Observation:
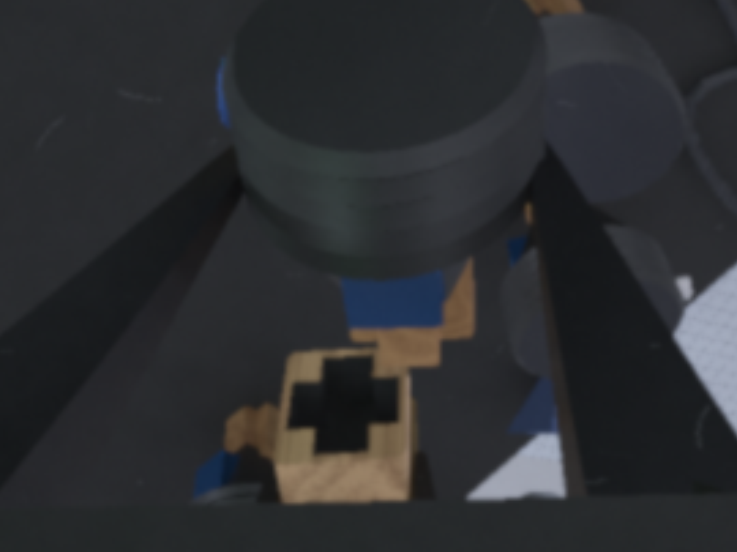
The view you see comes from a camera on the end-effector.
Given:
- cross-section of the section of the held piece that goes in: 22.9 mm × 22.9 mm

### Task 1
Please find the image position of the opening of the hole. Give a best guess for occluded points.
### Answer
(344, 402)

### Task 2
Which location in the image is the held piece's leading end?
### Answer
(414, 317)

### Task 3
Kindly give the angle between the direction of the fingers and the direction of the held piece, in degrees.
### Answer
69

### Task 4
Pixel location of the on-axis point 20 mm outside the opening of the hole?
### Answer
(338, 345)

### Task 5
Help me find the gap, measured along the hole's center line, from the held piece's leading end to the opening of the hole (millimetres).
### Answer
36

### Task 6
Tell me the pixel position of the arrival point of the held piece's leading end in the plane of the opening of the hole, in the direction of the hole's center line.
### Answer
(418, 425)

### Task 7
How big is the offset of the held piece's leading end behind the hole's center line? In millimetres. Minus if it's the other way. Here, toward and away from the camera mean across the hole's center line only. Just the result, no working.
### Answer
-8

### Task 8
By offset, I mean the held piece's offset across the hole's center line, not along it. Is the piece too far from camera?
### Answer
No

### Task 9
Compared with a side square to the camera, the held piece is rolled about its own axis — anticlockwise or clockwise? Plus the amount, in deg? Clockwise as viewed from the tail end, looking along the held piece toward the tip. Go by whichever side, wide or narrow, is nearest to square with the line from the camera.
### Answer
8° clockwise

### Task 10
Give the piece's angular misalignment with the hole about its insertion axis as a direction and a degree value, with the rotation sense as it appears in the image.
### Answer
clockwise 3 deg

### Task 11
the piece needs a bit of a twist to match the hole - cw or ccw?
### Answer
ccw

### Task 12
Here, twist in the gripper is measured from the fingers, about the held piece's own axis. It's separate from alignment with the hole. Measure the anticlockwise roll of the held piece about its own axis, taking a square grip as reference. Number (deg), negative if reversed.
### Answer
0

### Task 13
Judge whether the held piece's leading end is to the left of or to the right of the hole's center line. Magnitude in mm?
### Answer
16 mm right
